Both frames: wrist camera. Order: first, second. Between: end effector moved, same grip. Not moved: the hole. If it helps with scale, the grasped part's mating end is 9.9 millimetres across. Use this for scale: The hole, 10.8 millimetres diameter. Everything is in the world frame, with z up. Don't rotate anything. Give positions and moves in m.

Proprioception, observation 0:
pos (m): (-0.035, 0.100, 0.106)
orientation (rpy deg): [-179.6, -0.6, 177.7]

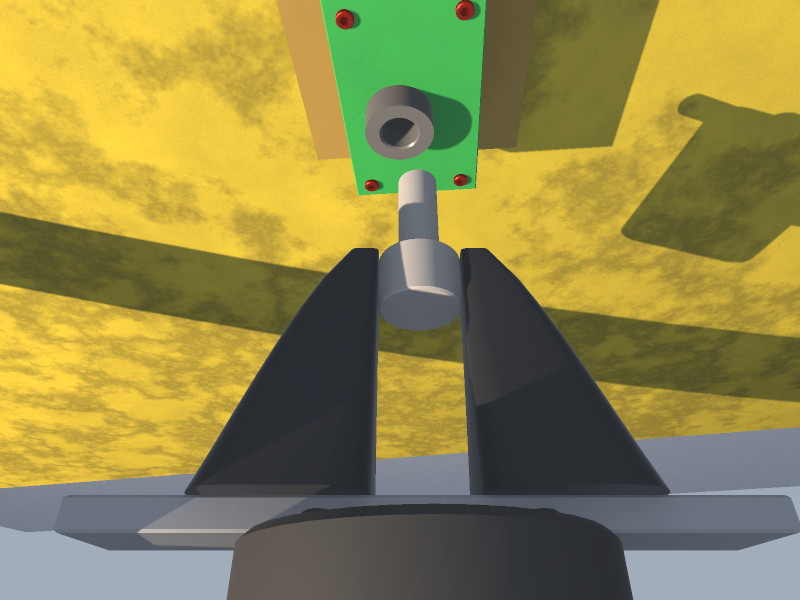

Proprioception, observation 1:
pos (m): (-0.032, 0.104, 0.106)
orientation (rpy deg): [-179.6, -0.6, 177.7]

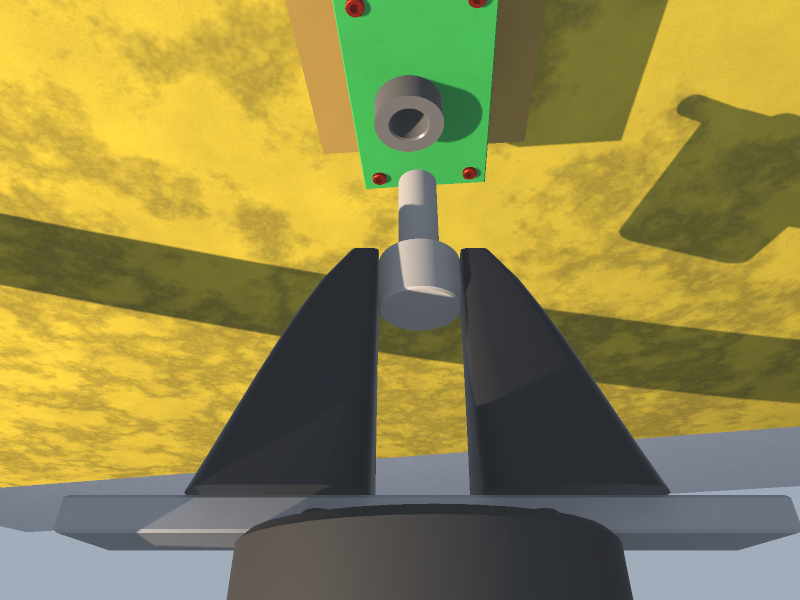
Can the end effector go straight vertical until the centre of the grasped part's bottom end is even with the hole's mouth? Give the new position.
(-0.032, 0.104, 0.082)
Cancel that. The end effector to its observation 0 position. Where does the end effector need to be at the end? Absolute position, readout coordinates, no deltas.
(-0.035, 0.100, 0.106)
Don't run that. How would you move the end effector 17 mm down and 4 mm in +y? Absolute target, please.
(-0.032, 0.108, 0.089)
